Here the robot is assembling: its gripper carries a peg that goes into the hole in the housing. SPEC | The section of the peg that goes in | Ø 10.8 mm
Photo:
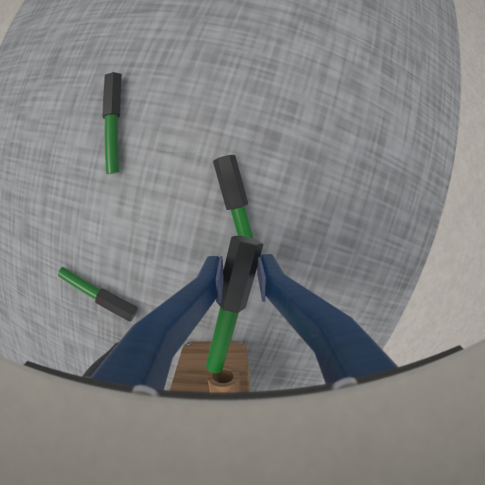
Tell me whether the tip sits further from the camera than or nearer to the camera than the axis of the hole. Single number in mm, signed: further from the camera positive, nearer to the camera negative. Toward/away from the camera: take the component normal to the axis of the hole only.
4.4
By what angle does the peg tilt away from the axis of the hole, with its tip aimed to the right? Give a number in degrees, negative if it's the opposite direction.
-16
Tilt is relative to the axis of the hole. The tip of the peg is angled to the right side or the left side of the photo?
It is angled to the left side.
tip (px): [214, 367]
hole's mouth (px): [223, 375]
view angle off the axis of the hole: 45°
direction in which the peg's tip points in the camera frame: [-0.24, 0.95, 0.21]
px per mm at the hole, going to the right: 1.6
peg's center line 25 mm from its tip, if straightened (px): [210, 336]
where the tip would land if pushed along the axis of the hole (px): [215, 371]
